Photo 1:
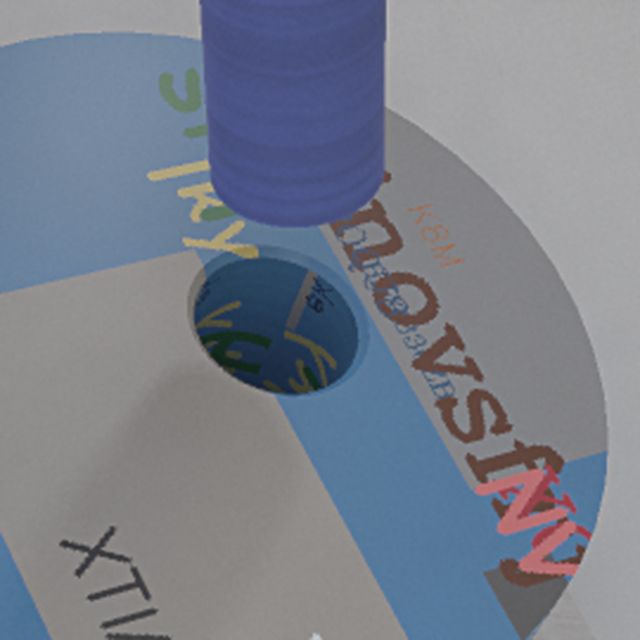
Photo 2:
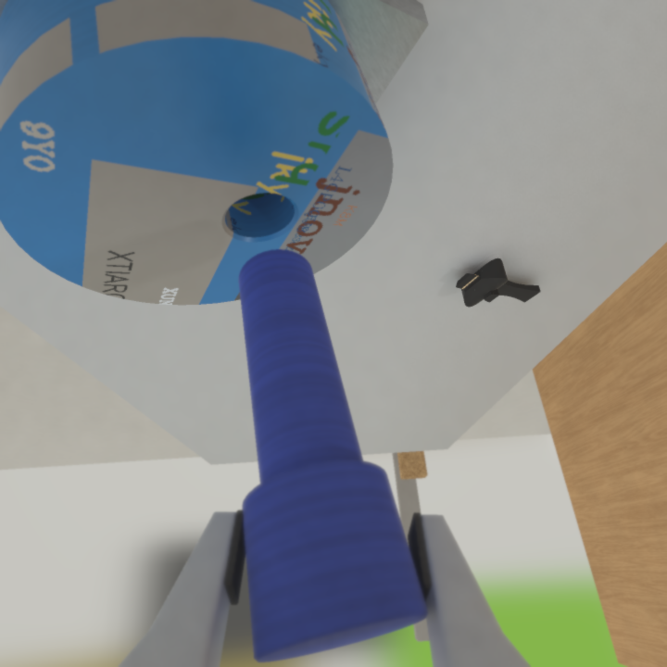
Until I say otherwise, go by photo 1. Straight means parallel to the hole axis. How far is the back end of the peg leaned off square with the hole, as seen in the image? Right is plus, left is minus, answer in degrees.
-18°

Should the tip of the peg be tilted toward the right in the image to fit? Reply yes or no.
no

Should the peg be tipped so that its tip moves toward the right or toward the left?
Its tip should move toward the left.

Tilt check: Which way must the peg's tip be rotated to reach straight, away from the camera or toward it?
The tip must be rotated 4° away from the camera.

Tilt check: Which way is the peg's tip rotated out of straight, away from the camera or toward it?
The tip is rotated 4° toward the camera.

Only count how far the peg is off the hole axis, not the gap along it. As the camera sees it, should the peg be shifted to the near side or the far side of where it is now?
the near side

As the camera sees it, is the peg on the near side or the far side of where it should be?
the far side

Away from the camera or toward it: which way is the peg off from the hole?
away

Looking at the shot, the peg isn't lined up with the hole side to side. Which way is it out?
Left

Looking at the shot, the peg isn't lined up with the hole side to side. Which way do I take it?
Right
